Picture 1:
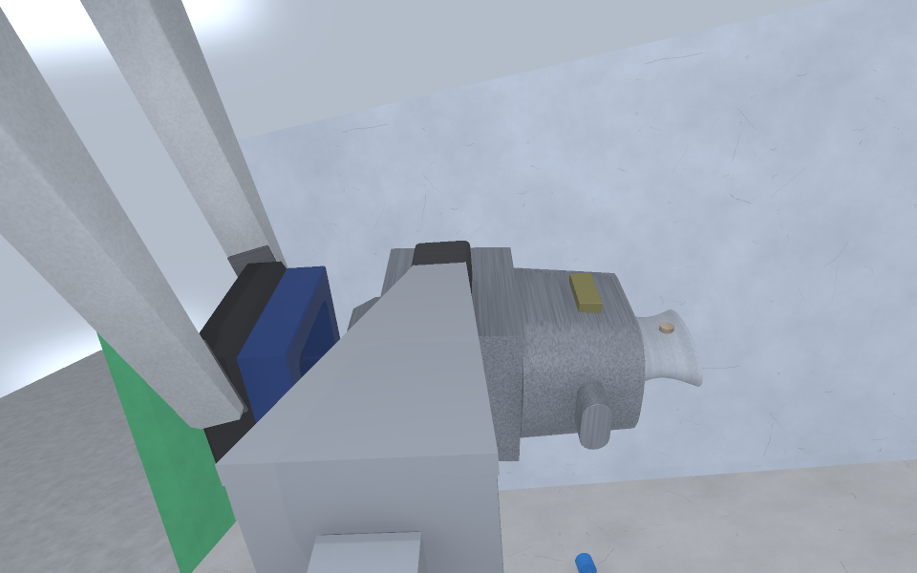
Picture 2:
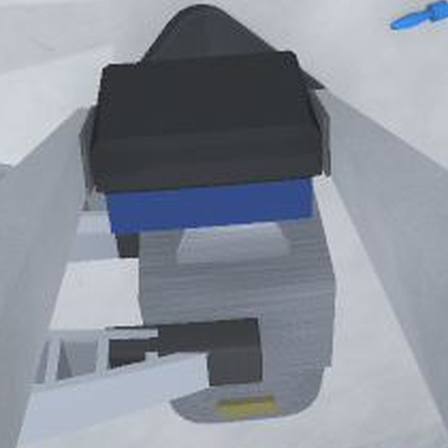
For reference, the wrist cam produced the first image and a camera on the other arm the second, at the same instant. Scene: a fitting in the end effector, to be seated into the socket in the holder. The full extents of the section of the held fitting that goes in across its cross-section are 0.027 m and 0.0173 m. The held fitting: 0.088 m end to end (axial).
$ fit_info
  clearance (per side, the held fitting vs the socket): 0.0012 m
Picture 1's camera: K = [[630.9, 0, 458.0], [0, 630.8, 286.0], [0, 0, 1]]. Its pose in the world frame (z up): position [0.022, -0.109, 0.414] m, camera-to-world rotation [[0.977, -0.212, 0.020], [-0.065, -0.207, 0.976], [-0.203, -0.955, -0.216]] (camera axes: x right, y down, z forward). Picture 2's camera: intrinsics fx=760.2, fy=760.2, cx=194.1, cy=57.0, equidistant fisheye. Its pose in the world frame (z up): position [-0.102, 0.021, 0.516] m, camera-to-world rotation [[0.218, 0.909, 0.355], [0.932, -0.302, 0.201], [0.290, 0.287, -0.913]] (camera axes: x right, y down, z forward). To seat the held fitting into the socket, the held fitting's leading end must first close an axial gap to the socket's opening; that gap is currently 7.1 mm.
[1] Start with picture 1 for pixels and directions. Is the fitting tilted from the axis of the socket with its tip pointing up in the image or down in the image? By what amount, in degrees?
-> Up, 2°
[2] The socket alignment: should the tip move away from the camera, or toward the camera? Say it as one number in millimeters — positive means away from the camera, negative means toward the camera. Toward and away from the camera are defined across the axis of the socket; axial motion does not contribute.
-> -3.6
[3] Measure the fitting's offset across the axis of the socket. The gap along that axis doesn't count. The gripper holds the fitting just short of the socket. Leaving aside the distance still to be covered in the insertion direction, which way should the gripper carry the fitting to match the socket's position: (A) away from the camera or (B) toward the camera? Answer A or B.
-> B
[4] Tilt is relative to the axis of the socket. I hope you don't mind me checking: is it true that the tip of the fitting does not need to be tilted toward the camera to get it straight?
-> Yes
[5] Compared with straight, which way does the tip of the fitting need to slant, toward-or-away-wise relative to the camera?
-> Away from the camera
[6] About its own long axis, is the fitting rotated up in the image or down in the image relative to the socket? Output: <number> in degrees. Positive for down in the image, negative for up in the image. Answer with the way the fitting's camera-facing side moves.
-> 0
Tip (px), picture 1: (350, 349)
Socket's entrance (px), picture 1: (320, 359)
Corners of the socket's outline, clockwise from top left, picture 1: (325, 299), (337, 357), (315, 427), (299, 362)
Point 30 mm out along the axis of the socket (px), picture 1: (435, 354)
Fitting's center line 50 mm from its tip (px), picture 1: (538, 347)
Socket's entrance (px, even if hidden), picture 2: (208, 182)
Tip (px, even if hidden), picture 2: (228, 205)
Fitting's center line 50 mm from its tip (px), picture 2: (239, 336)
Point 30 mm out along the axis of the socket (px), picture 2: (215, 277)
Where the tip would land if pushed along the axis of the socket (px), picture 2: (227, 180)
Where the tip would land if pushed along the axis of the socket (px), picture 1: (323, 350)
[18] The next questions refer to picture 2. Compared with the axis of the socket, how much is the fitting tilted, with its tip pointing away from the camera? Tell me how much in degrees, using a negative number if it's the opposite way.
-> -4
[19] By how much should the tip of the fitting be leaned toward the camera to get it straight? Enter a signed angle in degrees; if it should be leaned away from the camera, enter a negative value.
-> -4°
